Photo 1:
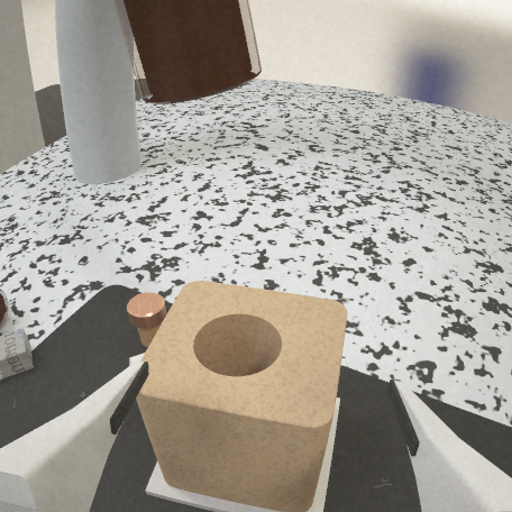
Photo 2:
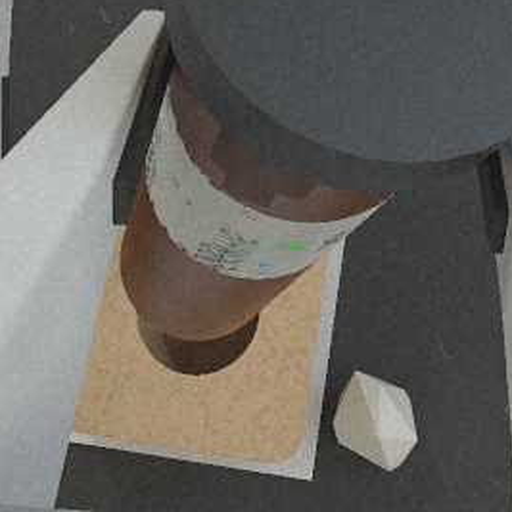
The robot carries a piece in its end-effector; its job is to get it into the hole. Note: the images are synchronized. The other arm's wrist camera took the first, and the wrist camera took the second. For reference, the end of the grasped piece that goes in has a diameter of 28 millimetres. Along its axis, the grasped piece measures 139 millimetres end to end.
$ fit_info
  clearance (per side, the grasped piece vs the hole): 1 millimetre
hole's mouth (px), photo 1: x=237, y=343
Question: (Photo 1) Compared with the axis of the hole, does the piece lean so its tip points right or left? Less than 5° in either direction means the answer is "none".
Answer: right
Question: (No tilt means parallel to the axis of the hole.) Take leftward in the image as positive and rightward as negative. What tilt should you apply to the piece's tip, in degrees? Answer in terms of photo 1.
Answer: 11°
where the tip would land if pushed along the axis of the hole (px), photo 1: x=218, y=346
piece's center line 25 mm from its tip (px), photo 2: x=215, y=232
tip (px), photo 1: x=202, y=85
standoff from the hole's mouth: 84 mm
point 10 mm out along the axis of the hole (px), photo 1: x=236, y=320
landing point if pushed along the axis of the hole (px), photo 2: x=223, y=301
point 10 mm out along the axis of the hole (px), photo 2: x=195, y=306
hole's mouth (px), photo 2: x=198, y=310
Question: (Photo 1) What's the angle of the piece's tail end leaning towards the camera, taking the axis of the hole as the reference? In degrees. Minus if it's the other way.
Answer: 1
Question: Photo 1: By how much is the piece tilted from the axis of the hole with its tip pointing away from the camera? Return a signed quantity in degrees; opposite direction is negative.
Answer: 1
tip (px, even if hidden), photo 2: x=198, y=259
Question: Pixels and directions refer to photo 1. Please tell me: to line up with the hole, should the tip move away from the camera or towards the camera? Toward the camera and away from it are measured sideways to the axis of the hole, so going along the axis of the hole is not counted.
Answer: away
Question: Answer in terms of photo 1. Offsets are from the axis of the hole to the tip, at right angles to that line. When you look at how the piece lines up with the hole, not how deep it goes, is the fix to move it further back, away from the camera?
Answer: Yes
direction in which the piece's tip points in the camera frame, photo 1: [0.16, 0.68, 0.72]
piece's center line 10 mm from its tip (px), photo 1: x=192, y=45
